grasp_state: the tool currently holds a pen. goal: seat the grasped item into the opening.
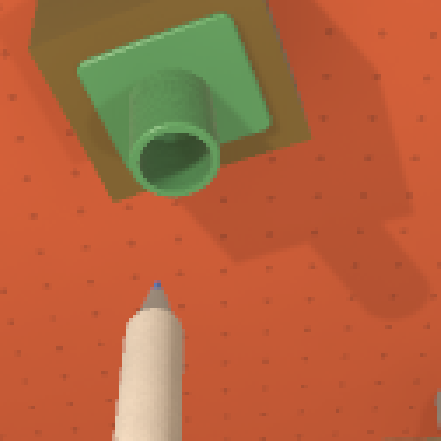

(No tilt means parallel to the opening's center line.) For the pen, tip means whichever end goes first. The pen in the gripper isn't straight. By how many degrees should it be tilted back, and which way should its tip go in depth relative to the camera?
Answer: 15°, tip toward the camera
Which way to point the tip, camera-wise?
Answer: Toward the camera.
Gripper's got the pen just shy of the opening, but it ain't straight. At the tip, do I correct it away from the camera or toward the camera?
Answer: Toward
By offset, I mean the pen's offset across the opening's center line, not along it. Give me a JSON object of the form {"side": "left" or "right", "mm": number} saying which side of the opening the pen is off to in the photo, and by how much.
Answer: {"side": "left", "mm": 5}
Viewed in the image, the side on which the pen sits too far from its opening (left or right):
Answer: Left
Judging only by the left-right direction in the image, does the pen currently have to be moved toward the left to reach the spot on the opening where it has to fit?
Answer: No
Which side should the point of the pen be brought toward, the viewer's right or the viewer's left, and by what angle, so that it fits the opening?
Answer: The viewer's left, 3°
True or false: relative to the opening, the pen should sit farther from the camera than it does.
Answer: True
